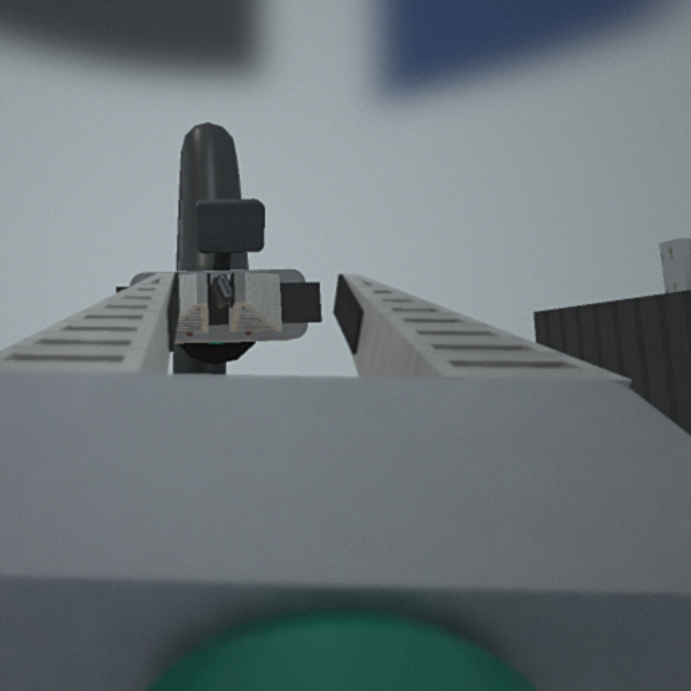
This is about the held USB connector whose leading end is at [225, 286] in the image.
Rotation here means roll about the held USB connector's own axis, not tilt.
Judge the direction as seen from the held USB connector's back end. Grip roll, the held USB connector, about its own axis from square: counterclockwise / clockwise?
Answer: Clockwise
